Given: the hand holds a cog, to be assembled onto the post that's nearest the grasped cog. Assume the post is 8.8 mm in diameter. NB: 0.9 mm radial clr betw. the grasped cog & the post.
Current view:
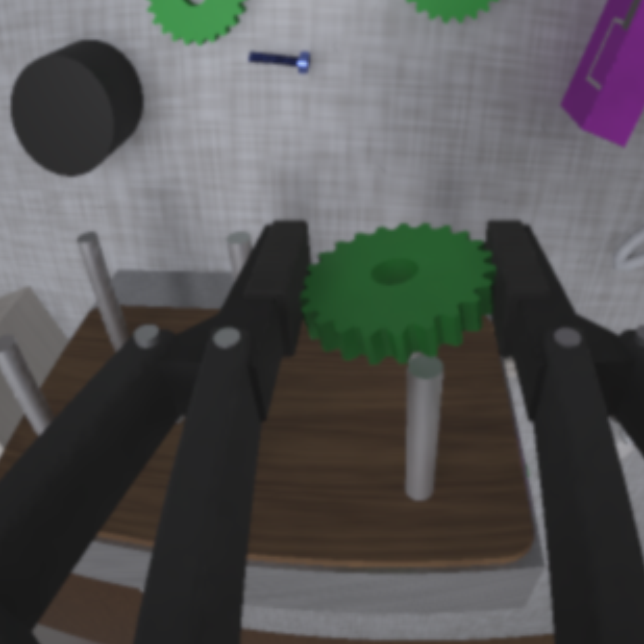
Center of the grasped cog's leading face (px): [399, 298]
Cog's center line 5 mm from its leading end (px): [396, 280]
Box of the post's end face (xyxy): [408, 354, 443, 378]
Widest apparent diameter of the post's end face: 35 px
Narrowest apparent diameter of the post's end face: 24 px
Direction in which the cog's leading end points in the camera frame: [0.15, 0.87, 0.48]
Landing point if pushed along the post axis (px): [399, 365]
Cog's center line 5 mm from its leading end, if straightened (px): [399, 280]

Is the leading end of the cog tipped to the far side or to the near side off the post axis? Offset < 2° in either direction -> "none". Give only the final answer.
none

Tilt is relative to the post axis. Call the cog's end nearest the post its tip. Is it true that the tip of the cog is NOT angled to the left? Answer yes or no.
yes

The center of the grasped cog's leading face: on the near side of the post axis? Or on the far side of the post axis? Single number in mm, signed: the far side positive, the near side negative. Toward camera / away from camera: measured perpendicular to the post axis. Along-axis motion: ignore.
0.2
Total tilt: 9°
